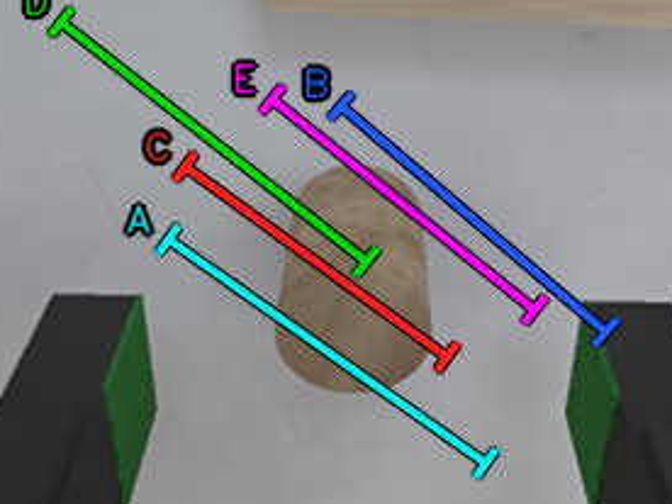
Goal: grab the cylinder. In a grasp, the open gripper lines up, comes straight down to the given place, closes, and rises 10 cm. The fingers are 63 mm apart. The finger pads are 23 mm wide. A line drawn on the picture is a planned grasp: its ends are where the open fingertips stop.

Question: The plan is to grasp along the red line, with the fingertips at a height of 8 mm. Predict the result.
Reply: It's held firmly, and lifts cleanly.
